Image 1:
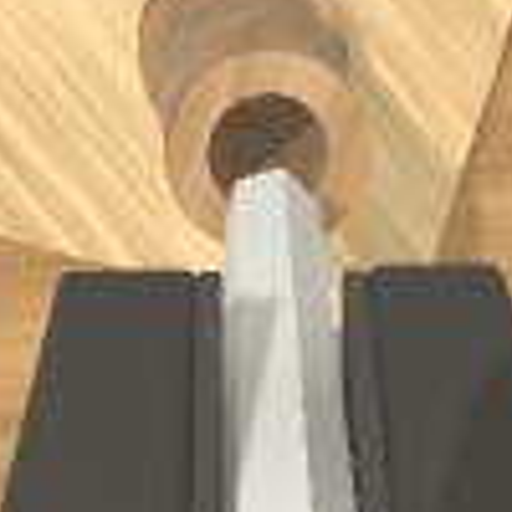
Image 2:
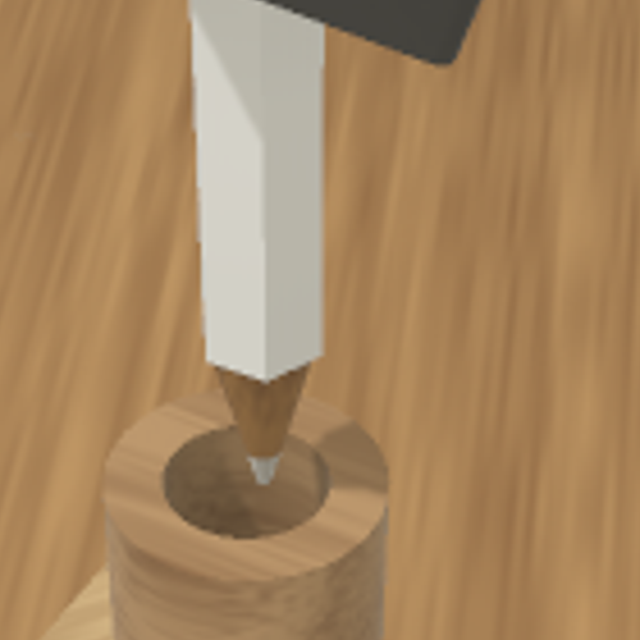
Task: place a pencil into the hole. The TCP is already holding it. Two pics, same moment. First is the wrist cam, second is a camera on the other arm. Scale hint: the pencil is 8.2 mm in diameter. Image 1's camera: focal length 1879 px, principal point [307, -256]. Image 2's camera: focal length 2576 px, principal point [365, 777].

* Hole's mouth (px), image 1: [268, 152]
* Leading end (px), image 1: [268, 166]
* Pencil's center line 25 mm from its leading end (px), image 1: [274, 265]
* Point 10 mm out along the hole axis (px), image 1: [277, 187]
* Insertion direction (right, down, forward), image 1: [-0.10, -0.09, 0.99]
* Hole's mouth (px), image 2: [246, 480]
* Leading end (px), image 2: [264, 481]
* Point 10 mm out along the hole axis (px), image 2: [245, 363]
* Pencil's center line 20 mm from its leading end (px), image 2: [260, 247]
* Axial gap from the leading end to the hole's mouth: 0.2 mm
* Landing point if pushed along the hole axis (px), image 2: [264, 483]
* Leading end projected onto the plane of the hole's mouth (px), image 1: [268, 165]

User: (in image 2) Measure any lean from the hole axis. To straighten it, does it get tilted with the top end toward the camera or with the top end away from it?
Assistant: Top away

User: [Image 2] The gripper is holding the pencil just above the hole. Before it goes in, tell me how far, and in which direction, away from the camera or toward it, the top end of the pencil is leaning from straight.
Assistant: 3 degrees, toward the camera

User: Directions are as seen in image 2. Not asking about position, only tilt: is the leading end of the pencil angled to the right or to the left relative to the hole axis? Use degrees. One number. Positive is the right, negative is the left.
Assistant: 1

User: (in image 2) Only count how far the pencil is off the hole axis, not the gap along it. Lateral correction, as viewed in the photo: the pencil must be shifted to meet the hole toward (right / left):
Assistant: Left
